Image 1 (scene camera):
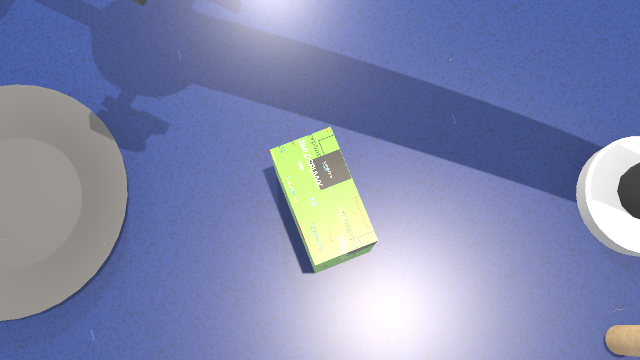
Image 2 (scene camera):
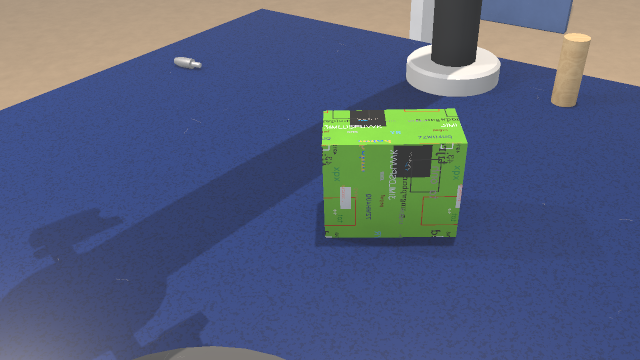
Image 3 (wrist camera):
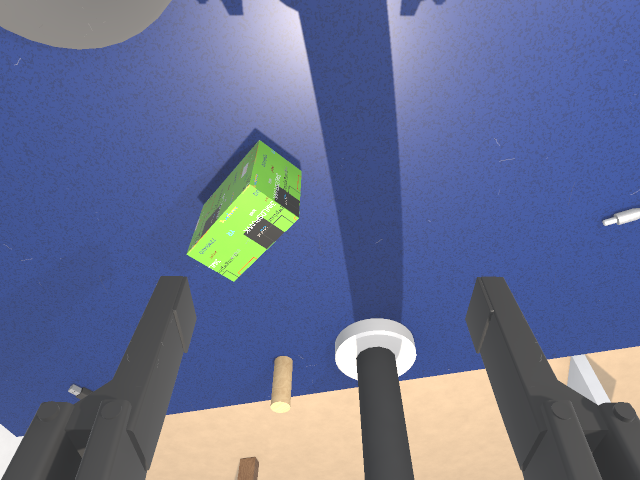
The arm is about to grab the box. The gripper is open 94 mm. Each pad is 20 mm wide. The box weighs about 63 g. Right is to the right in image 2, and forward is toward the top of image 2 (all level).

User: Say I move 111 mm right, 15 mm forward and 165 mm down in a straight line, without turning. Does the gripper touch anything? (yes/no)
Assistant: no
